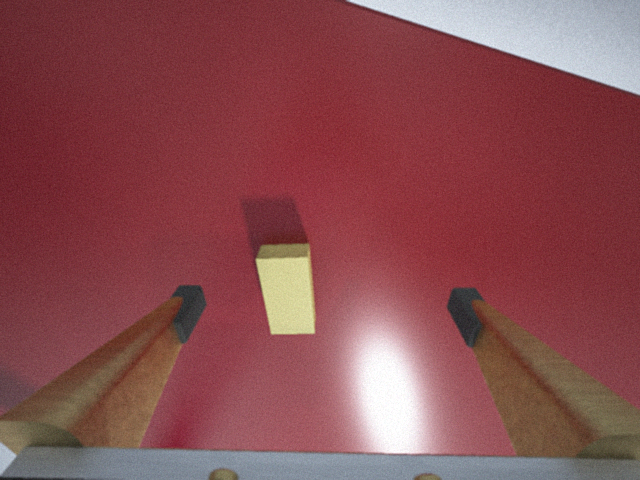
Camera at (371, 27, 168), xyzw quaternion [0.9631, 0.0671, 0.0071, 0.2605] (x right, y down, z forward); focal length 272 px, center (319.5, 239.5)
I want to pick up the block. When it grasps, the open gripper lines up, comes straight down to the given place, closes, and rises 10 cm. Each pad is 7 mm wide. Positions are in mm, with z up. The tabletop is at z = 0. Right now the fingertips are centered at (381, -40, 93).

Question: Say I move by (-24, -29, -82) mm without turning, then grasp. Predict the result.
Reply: The fingers miss it, and close on air.

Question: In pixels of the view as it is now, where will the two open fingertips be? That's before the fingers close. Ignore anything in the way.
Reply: (219, 241) and (349, 242)

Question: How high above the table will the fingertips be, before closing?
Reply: 11 mm

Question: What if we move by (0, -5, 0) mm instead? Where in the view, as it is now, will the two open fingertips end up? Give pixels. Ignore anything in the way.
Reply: (205, 304) and (442, 307)

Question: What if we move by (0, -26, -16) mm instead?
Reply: (222, 313) and (413, 316)
